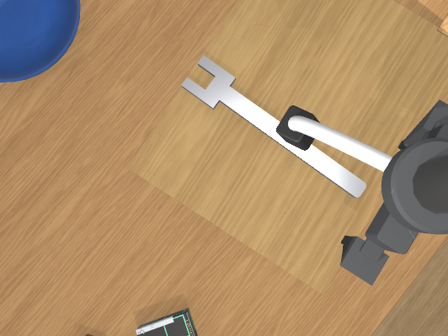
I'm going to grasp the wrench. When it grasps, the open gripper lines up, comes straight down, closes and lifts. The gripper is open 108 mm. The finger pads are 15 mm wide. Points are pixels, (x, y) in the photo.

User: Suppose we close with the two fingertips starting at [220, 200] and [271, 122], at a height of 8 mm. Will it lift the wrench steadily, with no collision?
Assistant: No.
